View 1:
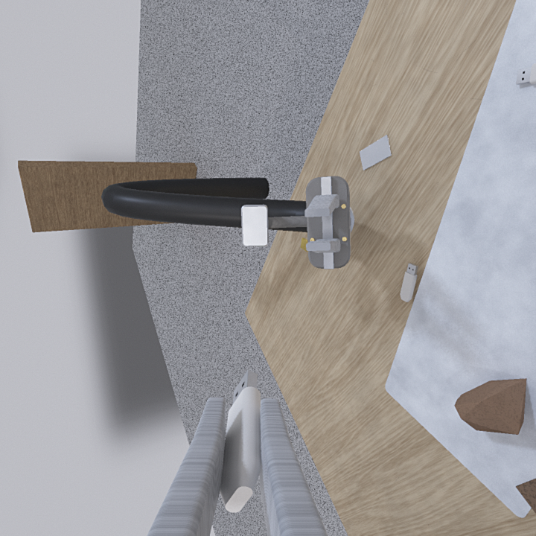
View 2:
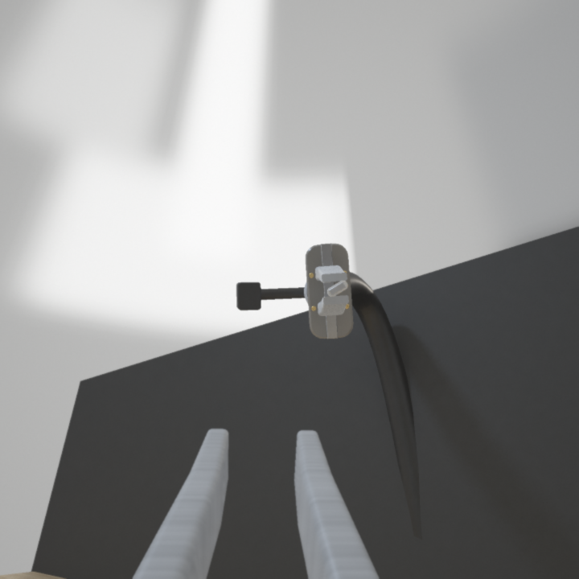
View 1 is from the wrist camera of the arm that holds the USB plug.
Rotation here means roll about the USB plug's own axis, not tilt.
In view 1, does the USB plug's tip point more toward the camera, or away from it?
away

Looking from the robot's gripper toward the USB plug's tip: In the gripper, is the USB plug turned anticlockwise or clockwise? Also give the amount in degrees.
27° clockwise

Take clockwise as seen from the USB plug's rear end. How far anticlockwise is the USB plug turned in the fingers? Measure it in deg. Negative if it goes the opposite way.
-27
